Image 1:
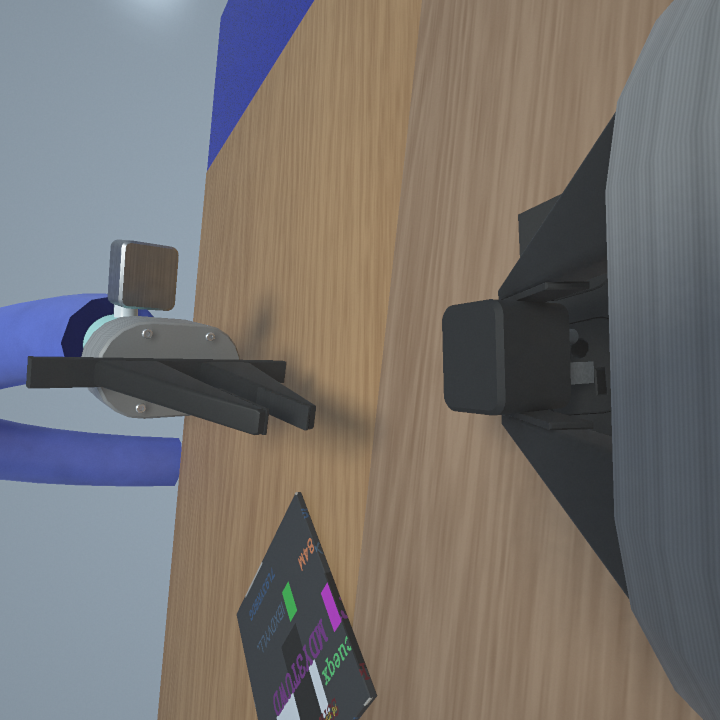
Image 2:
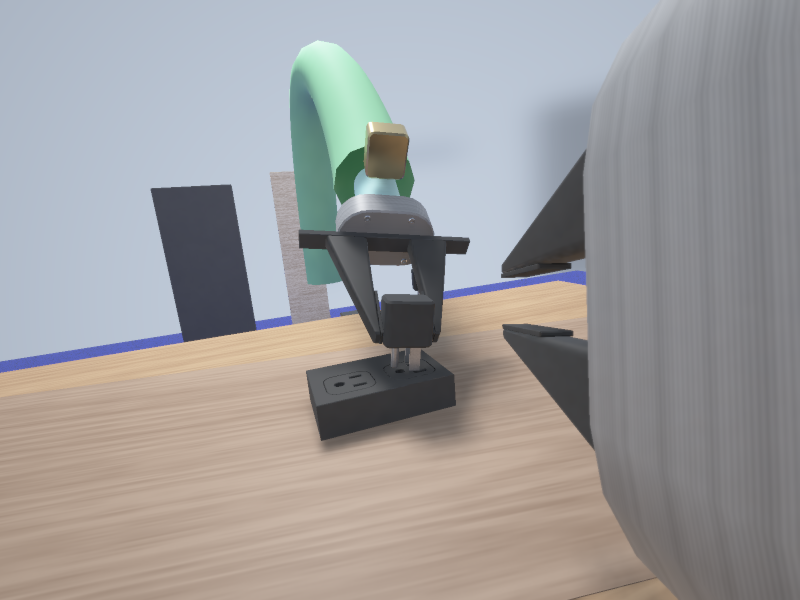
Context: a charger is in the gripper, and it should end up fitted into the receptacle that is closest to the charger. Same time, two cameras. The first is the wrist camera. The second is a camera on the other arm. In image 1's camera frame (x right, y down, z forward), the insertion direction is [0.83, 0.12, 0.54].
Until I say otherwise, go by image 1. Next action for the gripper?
Tilt the charger's tail end 8 degrees up in the image, pivoting on its tip. Turn it 8 degrees counterclockwise, as seen from its tail end. Move the charger 3.1 mm down in the image and 1.5 mm towards the camera. Then push it straight in.
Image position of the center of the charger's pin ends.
[573, 355]
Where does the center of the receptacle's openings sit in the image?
[580, 367]
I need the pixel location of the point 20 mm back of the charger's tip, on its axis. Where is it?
[529, 356]
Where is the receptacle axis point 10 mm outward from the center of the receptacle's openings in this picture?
[560, 363]
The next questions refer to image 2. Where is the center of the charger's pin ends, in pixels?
[403, 366]
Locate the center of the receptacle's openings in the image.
[408, 369]
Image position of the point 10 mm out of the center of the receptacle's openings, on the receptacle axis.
[407, 353]
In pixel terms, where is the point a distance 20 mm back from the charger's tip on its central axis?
[405, 335]
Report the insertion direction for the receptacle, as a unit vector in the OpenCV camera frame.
[0.09, 0.97, 0.21]
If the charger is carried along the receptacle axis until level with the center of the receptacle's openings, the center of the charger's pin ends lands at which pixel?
[403, 370]
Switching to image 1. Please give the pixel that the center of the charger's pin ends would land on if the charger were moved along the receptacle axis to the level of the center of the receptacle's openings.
[577, 356]
